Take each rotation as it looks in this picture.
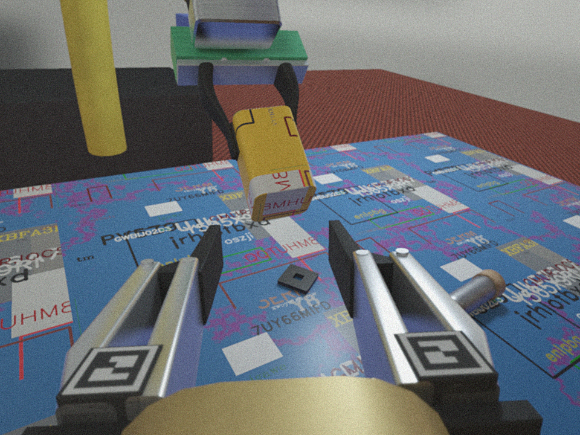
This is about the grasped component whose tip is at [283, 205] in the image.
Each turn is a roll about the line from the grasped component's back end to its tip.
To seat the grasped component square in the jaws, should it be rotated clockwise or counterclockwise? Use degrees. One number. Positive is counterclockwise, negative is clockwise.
-6
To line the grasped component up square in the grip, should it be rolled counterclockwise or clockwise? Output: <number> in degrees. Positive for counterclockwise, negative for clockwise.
-6
